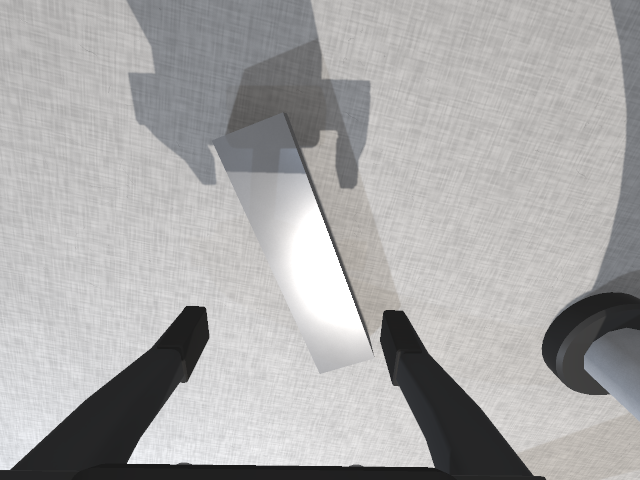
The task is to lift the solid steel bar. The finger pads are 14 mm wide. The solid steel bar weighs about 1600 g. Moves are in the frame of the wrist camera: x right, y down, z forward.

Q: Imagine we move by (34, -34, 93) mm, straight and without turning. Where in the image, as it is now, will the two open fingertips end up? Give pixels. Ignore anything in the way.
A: (299, 243) and (402, 245)

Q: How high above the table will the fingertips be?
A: 2 mm

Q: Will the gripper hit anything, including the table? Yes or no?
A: Yes

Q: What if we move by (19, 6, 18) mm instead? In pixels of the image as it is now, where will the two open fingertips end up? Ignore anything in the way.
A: (260, 324) and (412, 327)

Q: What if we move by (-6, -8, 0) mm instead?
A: (194, 304) and (367, 308)

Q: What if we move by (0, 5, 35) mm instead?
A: (231, 315) and (368, 318)

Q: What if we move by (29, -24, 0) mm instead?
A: (275, 267) and (447, 271)
